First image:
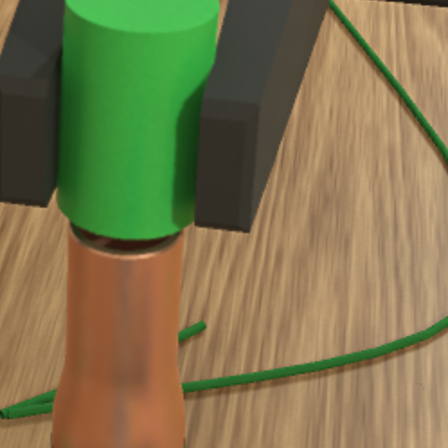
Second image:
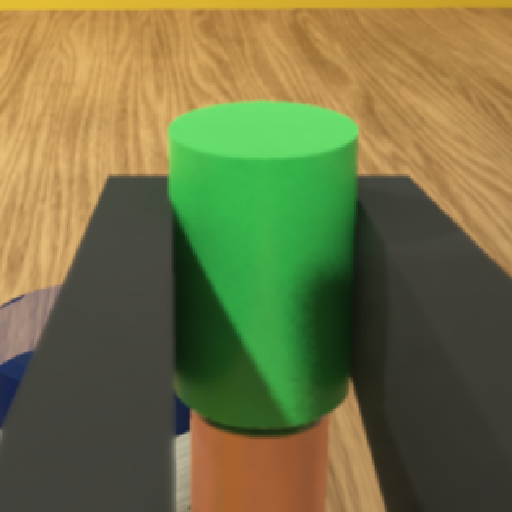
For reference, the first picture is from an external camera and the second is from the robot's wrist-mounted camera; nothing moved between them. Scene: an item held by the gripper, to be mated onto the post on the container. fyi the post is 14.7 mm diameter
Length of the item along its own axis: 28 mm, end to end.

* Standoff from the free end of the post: 2.6 mm
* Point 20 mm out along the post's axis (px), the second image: (264, 221)
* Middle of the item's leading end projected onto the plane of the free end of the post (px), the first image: (127, 219)
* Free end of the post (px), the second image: (260, 400)

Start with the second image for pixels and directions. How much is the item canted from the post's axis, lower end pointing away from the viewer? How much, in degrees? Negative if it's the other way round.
2

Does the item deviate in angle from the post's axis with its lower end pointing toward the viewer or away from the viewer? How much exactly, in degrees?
Away, 2°
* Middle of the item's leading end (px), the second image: (261, 383)

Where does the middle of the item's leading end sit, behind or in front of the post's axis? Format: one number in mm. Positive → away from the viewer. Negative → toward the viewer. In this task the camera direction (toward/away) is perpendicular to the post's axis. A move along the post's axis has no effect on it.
-1.1
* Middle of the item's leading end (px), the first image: (128, 201)
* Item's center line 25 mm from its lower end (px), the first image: (140, 21)
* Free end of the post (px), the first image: (126, 223)
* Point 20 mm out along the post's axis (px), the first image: (131, 84)

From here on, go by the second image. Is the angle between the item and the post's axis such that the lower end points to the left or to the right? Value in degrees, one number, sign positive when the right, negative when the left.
1
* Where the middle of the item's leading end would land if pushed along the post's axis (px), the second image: (260, 405)
